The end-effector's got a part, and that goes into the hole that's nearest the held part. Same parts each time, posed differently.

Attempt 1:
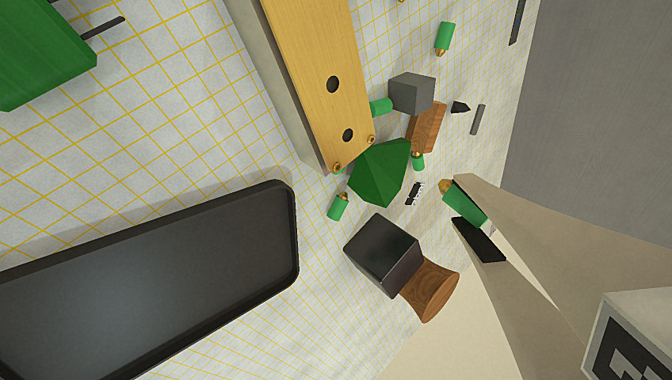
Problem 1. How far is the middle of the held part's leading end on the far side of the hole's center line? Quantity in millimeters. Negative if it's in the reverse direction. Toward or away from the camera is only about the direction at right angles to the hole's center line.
2
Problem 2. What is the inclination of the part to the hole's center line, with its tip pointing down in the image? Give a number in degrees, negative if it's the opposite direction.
-12
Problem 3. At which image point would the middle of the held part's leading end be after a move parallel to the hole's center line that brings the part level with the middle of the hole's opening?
[349, 137]

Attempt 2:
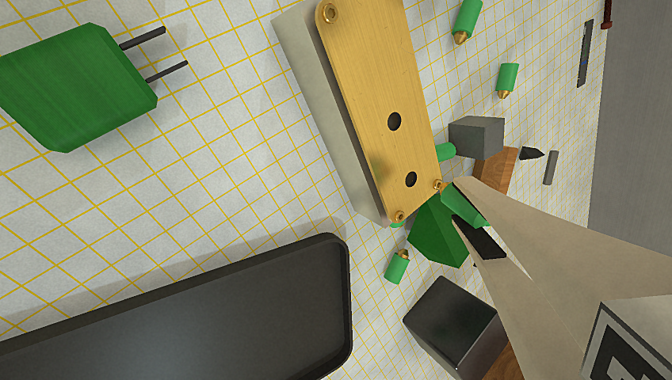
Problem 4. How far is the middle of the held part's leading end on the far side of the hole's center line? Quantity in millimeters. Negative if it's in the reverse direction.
2
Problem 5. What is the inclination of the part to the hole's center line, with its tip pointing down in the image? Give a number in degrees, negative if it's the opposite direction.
-16
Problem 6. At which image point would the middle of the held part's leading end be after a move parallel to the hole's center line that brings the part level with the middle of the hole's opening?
[414, 176]

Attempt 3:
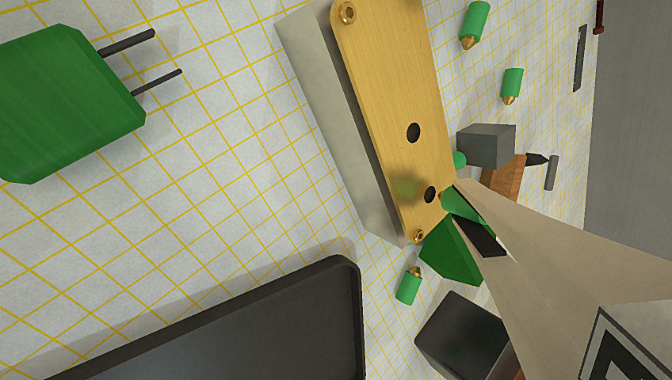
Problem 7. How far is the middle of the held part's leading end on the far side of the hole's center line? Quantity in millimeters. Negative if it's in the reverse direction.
5
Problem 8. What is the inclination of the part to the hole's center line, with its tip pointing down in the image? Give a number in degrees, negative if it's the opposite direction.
-1
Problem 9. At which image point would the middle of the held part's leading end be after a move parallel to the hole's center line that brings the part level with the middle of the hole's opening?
[436, 194]
